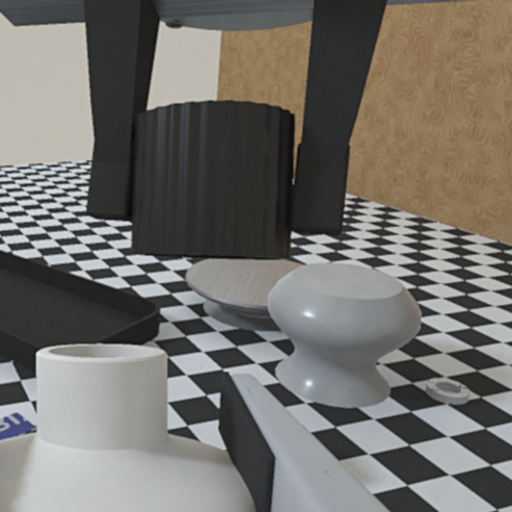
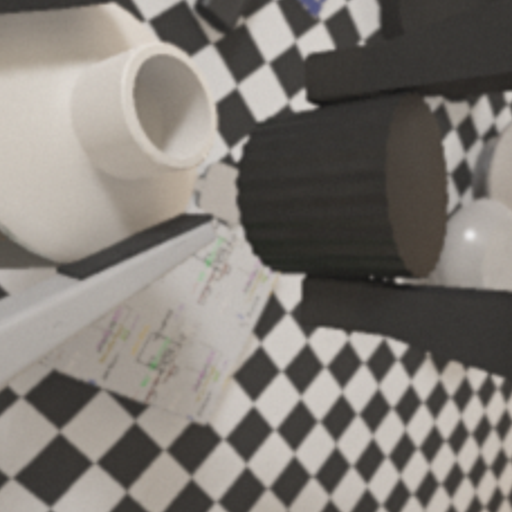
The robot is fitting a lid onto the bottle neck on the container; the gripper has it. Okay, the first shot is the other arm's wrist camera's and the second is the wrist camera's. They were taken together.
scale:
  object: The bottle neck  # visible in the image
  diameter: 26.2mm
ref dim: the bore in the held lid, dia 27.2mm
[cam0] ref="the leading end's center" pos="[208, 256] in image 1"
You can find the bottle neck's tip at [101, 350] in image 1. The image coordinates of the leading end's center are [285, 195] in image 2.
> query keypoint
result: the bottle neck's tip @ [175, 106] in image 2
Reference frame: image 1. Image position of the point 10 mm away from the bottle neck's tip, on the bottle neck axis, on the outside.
[101, 301]

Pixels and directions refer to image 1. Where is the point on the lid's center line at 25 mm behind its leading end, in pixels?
[213, 135]

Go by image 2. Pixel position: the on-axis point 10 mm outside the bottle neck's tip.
[211, 96]

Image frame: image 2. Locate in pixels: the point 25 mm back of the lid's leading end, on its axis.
[404, 187]

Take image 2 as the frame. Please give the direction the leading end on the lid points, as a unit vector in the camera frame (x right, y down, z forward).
[-0.84, 0.03, 0.55]

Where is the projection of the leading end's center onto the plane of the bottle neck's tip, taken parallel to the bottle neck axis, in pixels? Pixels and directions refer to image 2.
[215, 203]

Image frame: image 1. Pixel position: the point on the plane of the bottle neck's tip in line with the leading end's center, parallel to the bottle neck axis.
[209, 349]

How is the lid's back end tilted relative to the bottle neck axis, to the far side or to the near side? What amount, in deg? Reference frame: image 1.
0°

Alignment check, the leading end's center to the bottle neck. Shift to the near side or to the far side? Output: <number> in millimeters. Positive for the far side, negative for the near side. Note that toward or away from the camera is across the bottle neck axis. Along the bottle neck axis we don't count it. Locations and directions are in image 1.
-5

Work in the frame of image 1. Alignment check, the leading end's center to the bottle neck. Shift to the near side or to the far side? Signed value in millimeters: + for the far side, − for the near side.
-5

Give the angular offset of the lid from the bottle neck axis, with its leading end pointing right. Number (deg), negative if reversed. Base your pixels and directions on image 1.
-2

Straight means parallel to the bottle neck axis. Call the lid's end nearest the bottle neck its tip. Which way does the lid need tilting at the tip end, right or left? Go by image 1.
Right

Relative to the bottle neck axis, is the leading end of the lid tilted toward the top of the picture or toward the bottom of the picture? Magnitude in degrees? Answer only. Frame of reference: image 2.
Up, 2°
